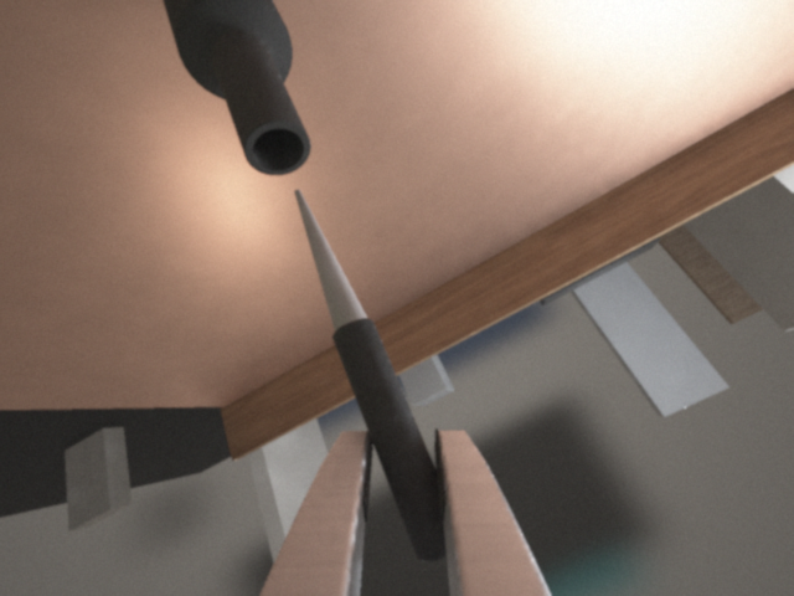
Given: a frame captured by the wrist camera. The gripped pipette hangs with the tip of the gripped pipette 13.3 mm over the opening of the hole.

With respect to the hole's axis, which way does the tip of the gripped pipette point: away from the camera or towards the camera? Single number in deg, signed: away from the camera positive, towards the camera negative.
-7.3
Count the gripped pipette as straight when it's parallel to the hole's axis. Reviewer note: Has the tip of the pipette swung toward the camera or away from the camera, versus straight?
The tip has swung 7.3° toward the camera.
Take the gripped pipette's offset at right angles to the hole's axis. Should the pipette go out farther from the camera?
No
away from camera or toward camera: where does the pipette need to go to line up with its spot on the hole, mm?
toward camera, 5.1 mm
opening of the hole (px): (279, 150)
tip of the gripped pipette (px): (297, 191)
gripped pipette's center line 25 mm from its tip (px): (324, 258)
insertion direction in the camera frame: [-0.41, -0.83, 0.38]
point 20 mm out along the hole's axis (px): (297, 196)
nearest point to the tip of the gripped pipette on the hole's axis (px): (291, 180)
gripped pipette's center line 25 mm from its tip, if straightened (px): (322, 253)
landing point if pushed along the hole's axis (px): (285, 162)
